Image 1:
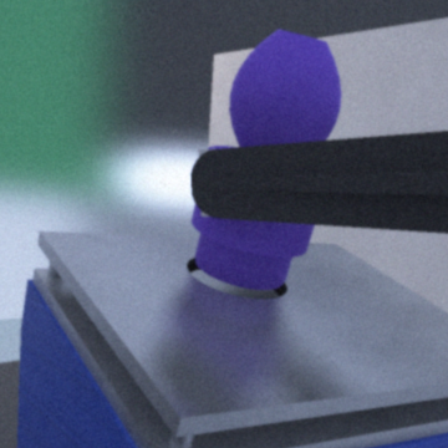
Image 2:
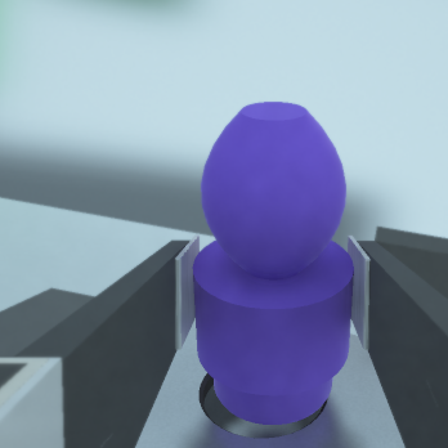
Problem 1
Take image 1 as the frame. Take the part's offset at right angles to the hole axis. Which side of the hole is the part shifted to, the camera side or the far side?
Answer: The far side, 3 mm.
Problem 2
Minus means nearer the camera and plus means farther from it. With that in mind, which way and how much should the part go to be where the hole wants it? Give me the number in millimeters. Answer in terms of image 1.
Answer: -3 mm
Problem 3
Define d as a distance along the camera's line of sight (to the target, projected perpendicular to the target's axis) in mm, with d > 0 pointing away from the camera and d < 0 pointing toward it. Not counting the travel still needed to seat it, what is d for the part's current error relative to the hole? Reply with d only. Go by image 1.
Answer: 3
